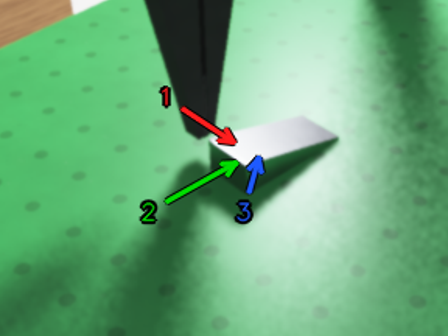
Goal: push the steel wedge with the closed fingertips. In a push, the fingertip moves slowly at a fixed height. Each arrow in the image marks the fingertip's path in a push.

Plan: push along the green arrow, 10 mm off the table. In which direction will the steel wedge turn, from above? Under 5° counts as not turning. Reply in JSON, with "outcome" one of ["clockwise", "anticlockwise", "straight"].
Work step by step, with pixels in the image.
The push goes from [167, 201] to [235, 163].
In the image, it goes mostly right.
The center of mass is at [264, 151].
The push's line passes through the center of mass.
Pushing right, through the center of mass, slides it with almost no turn.
Answer: {"outcome": "straight"}
